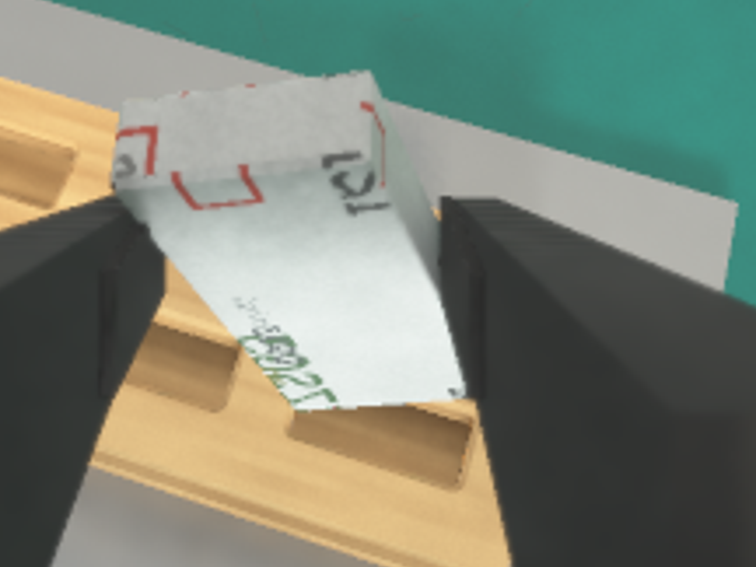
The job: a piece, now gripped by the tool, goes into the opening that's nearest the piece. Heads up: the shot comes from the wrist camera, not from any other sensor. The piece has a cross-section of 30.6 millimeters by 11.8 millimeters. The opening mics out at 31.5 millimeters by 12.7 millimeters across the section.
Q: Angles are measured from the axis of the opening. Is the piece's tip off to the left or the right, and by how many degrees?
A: The right, 15.1°

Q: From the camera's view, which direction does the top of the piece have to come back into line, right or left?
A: Right

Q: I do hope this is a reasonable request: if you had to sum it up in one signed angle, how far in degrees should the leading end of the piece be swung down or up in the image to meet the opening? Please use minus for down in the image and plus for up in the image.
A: +6.2°

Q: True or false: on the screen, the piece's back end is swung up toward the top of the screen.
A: True

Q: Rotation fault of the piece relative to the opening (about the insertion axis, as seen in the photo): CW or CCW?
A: CCW
